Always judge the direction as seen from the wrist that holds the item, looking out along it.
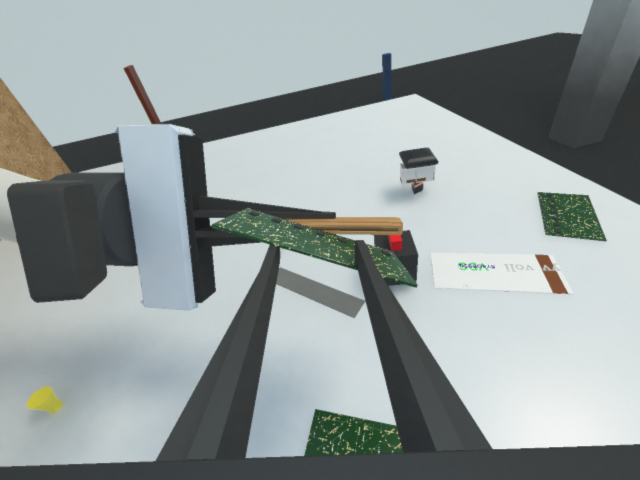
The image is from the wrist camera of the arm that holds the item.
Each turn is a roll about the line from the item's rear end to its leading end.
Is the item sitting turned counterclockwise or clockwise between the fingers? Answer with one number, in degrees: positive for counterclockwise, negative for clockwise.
-18
